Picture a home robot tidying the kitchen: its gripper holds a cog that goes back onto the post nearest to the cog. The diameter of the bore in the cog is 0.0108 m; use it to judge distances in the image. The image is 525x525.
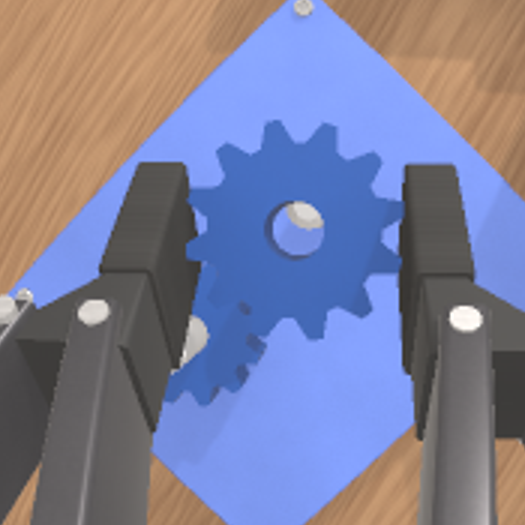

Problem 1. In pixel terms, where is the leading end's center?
[299, 229]
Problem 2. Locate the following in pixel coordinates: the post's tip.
[308, 205]
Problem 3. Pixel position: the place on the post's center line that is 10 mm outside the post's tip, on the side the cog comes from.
[305, 204]
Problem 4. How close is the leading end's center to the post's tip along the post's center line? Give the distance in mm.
Hard to tell from nearly end-on: about 2 to 19 mm. A side view would settle it.
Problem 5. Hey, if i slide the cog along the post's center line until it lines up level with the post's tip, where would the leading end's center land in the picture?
[303, 228]
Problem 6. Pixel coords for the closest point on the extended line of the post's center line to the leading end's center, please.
[304, 204]
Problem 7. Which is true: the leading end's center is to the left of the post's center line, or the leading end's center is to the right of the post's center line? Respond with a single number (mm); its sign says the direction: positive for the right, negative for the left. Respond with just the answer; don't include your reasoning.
-1
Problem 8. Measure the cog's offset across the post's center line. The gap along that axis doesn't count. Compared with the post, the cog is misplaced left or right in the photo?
Left
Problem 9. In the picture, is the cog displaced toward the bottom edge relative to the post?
Yes
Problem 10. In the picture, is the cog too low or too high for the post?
It's too low in the picture.
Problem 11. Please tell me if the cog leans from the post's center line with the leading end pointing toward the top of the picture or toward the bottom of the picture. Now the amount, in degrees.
0°
